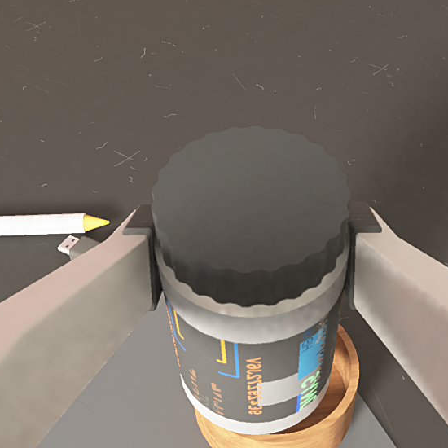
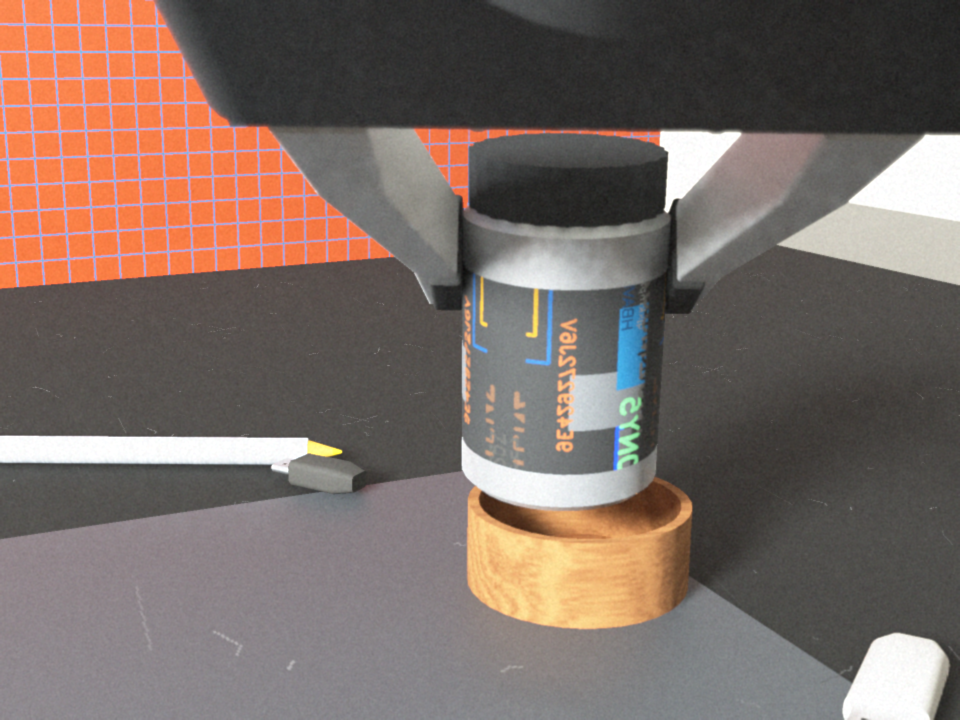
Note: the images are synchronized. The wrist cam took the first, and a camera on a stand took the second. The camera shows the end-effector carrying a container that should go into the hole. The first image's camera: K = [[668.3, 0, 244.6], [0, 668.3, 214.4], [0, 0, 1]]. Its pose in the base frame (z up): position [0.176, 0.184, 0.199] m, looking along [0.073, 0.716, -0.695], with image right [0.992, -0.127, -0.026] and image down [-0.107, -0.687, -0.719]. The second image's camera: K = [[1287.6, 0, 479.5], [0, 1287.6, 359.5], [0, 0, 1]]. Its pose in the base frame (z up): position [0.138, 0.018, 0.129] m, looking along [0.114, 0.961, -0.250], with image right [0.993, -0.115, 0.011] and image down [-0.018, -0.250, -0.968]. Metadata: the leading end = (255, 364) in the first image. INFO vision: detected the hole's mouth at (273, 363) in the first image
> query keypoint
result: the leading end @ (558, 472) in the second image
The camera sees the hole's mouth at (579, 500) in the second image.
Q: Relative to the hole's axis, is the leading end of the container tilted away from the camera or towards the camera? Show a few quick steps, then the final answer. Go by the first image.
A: If it were straight, the container would be seen about 33° from end-on
It's seen about 29° from end-on
Its upper end leans 33 - 29 = 4° towards the camera, so its leading end points away from the camera
Final answer: away

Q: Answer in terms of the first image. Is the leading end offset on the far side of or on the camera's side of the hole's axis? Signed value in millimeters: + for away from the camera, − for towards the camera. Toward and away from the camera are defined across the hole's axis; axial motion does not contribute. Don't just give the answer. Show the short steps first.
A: The first image: leading end at (255, 364), hole at (273, 363)
The second image: leading end at (558, 472), hole at (579, 500)
Let g be the gap along the axis, d the offset away from the first image's camera, and s the offset to the right in the first image
s ≈ -5.5 mm
In the first image it looks -0.5 mm out along the axis: 0.55 g + 0.83 d + 0.02 s = -0.5
In the second image it looks 6.2 mm out along the axis: 0.94 g + 0.35 d + 0.02 s = 6.2
Solving: g = 9.1 mm, d = -6.5 mm
Final answer: -6.5

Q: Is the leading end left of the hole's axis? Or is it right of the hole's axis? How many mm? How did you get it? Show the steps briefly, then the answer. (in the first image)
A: Leading end at (255, 364), hole at (273, 363)
Gap along the axis ≈ 9.2 mm
Pushed straight in, it lands at (256, 381)
Its miss has a component of 17.8 px left
Scale that way ≈ 3.23 px/mm
Offset = 17.8 / 3.23 = 5.5 mm
Final answer: left, 5.5 mm
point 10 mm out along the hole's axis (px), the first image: (273, 344)
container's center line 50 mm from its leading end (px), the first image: (252, 263)
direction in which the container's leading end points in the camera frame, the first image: [0.03, 0.66, 0.75]
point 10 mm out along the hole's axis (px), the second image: (580, 460)
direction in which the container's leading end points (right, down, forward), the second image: [-0.01, 0.94, 0.33]
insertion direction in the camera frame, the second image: [-0.01, 0.97, 0.25]
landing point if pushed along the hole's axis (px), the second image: (557, 509)
